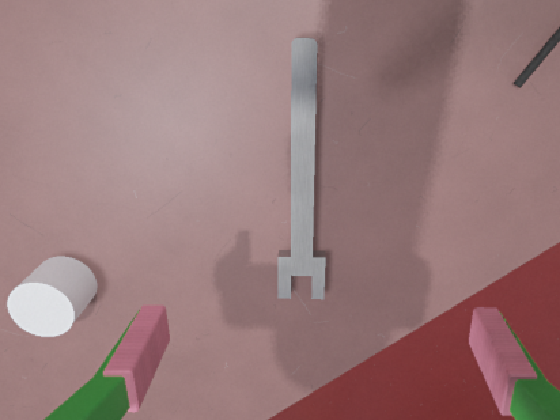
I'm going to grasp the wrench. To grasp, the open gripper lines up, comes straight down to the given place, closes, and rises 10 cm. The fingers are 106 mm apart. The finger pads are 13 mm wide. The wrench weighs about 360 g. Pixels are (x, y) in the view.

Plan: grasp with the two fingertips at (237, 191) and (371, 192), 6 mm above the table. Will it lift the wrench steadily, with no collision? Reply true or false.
true
